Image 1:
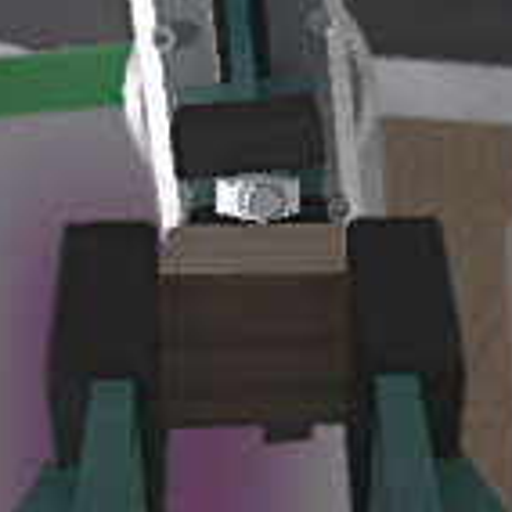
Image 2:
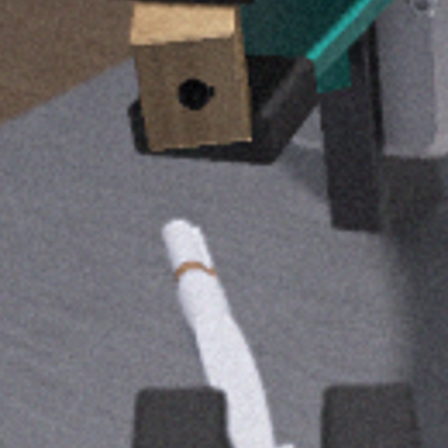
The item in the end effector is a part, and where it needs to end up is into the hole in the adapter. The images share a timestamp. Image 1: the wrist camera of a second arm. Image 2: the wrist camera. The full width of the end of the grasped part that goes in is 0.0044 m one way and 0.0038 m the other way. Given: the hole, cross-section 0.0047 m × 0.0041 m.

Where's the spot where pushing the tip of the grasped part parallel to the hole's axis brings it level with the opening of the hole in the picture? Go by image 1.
(266, 286)
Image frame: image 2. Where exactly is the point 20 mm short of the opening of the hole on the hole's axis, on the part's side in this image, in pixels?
(189, 165)
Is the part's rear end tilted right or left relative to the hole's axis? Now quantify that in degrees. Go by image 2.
Right, 11°
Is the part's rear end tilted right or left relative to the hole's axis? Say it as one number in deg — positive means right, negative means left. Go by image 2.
11
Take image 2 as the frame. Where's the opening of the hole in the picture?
(193, 94)
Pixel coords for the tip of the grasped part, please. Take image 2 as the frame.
(177, 234)
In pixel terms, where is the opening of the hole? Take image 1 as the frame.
(255, 297)
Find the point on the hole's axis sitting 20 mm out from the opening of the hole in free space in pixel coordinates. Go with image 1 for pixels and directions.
(254, 243)
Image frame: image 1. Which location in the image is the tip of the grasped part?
(262, 203)
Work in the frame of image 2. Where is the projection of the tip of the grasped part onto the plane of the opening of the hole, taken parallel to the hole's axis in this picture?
(187, 102)
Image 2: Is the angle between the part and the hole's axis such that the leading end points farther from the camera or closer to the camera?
Farther
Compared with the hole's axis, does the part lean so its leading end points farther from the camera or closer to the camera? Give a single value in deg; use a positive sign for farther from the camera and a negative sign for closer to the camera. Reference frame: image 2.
3
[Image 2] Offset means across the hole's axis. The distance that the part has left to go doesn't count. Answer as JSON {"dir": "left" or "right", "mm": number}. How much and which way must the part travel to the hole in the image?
{"dir": "right", "mm": 0.8}
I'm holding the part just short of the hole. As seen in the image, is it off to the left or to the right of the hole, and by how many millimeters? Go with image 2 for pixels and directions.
To the left, 0.8 mm
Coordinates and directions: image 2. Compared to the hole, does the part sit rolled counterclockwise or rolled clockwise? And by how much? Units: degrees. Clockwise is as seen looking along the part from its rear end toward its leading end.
Counterclockwise, 1°
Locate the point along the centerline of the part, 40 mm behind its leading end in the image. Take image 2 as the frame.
(244, 432)
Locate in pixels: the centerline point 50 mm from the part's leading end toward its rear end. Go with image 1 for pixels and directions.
(257, 193)
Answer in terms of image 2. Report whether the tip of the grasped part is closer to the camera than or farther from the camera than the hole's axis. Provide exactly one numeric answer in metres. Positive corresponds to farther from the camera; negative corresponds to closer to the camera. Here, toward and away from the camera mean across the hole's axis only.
0.0012
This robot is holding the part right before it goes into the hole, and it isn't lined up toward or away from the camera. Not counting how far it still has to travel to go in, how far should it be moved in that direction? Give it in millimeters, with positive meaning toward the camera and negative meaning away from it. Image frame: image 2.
+1.2 mm
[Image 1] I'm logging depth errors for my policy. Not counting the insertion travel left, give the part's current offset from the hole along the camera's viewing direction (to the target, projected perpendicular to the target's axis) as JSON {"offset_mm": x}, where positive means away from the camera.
{"offset_mm": -1.0}
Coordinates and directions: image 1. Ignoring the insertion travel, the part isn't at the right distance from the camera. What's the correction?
Move it farther from the camera.
